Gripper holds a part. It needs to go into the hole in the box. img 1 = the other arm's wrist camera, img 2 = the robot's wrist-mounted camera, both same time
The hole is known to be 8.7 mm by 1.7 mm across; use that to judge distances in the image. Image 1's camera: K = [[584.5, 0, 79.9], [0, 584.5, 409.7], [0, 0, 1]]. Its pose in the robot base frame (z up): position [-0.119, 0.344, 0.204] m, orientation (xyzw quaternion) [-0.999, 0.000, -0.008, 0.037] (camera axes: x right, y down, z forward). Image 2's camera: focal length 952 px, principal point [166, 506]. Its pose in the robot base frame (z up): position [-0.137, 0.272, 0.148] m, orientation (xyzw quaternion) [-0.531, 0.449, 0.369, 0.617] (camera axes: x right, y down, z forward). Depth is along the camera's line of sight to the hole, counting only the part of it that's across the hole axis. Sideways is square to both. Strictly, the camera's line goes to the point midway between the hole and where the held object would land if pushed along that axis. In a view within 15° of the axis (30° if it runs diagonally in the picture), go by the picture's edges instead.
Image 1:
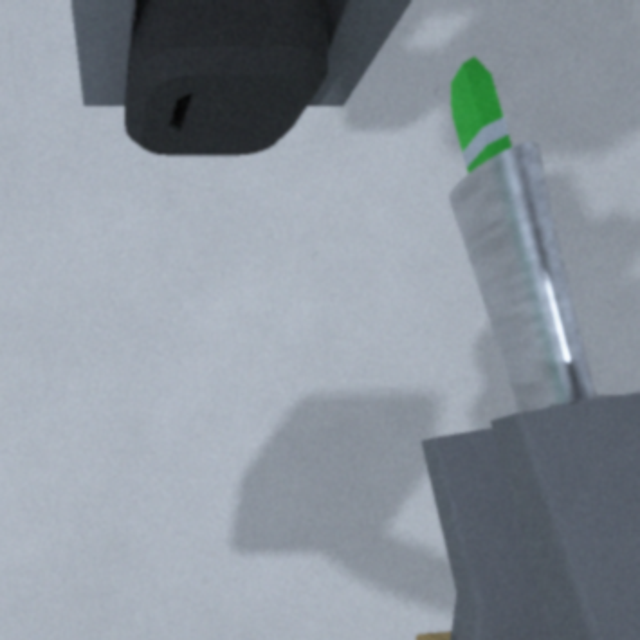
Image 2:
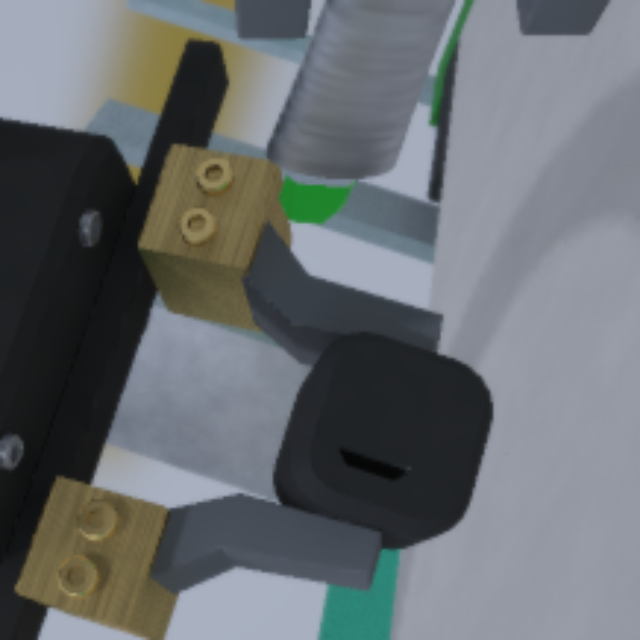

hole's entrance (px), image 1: [180, 113]
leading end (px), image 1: [460, 72]
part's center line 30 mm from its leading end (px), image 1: [539, 350]
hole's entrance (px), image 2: [372, 465]
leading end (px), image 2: [307, 220]
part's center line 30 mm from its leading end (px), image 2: [382, 20]
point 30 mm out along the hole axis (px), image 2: [454, 403]
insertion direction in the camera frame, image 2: [-0.05, 0.16, 0.99]
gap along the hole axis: 5.7 mm
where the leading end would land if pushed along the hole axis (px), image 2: [298, 239]
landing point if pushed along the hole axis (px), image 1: [459, 18]
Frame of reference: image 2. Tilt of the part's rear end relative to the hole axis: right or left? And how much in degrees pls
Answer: right, 4°
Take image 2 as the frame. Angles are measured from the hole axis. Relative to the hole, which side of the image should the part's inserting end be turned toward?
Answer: Right
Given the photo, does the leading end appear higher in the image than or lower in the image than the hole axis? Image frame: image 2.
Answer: higher
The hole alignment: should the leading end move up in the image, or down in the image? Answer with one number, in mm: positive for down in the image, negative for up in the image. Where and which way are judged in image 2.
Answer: 30.3
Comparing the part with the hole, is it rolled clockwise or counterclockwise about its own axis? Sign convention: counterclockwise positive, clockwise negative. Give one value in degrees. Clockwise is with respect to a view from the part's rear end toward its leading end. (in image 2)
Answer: 18
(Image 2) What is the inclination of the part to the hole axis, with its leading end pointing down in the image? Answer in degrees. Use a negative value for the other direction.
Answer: 13
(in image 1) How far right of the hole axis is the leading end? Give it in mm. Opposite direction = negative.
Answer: 30.8
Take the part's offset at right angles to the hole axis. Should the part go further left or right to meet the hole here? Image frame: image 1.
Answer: left
